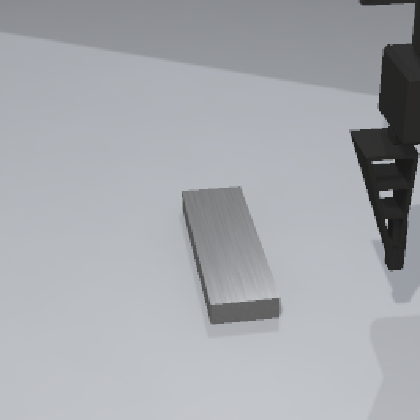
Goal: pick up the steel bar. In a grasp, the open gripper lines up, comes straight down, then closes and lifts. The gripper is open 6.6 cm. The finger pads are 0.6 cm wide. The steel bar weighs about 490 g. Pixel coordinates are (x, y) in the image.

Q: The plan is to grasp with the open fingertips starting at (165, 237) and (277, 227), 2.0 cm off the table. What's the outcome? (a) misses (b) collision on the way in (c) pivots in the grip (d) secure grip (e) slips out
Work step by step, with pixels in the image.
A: Way in: clear.
Between the pads: nothing. They close 0.6 cm short of it.
Answer: a
